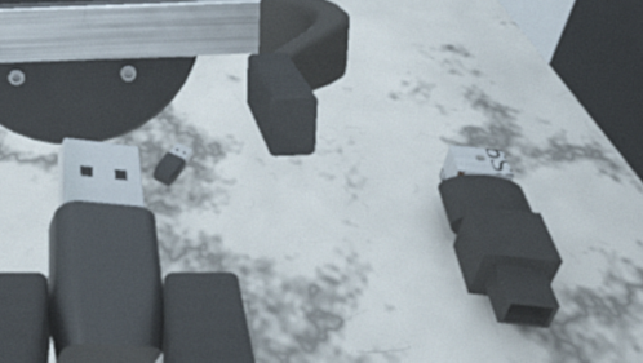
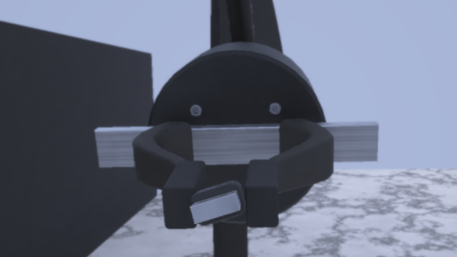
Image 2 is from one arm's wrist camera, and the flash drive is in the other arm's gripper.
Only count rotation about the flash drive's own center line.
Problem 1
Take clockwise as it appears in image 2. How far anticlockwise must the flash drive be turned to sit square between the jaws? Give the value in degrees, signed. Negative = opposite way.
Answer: -16

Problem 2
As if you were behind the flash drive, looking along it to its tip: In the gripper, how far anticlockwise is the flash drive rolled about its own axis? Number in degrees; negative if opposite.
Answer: -16

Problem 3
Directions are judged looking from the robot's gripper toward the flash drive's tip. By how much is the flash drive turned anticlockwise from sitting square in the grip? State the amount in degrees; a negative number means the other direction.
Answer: -16

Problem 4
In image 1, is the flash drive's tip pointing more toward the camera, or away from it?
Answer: away

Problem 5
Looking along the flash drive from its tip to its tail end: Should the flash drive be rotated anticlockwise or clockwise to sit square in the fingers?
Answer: clockwise
